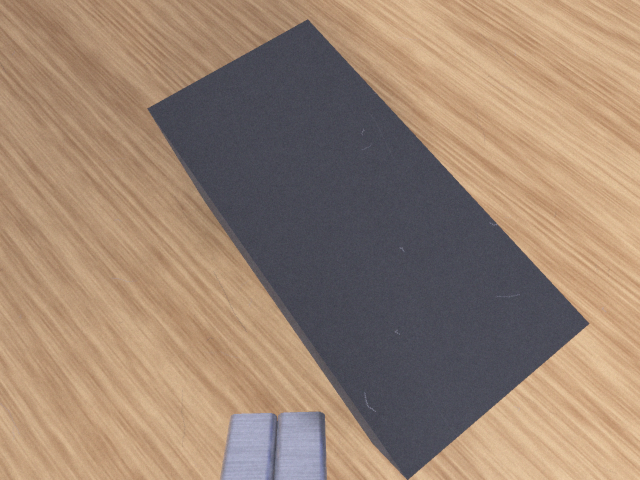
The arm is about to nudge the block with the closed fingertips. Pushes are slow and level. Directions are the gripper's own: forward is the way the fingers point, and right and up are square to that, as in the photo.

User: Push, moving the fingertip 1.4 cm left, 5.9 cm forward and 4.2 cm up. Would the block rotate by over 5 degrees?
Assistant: Yes

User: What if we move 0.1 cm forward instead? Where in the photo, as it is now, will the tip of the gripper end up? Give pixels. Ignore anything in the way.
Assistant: [279, 424]

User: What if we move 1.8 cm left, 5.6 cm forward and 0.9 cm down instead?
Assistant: [239, 298]
